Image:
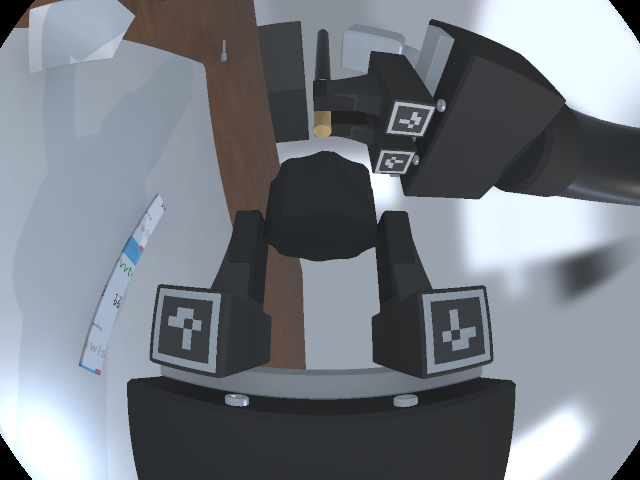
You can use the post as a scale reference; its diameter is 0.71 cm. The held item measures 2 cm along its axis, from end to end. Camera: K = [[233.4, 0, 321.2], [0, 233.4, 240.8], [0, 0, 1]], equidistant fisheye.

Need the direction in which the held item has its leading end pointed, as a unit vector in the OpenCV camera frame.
[0.00, -0.91, 0.42]
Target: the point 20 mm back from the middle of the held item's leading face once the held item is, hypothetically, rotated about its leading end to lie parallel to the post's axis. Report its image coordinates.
(321, 242)
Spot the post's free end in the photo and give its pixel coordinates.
(322, 131)
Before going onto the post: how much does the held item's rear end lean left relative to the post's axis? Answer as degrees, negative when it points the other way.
0
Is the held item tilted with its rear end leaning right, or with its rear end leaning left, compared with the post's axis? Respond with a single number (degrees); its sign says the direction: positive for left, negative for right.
0
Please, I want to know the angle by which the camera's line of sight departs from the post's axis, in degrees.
42°
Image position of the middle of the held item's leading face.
(322, 187)
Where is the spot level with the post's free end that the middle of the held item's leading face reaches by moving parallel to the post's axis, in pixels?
(322, 135)
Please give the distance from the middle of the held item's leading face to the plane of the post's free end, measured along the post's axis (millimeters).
26.1 mm
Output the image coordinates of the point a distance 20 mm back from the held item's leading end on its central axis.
(321, 240)
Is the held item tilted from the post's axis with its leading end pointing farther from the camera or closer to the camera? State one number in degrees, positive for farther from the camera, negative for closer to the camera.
3
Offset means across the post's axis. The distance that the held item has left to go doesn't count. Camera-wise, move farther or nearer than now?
Nearer
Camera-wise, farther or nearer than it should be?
Farther
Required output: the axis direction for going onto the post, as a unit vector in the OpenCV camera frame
[0.01, -0.93, 0.36]
